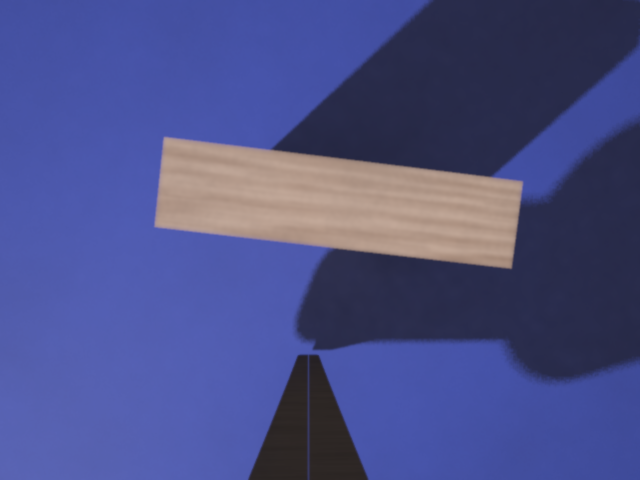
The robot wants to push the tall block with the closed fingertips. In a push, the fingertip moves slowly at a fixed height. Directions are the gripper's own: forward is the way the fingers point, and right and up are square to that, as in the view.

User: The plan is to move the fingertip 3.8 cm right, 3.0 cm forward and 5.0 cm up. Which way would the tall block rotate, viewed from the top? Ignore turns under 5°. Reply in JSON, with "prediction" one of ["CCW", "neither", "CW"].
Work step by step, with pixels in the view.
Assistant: The push goes from [308, 359] to [421, 185].
In the view, it goes mostly up.
The center of mass is at [330, 211]. Projected to the push's height, it's at [325, 214].
The push's line passes right of the center of mass.
Pushing up, right of the center of mass, turns it counterclockwise.
Answer: {"prediction": "CCW"}

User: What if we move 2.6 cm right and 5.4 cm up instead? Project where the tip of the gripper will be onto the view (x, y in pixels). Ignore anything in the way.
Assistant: [406, 221]
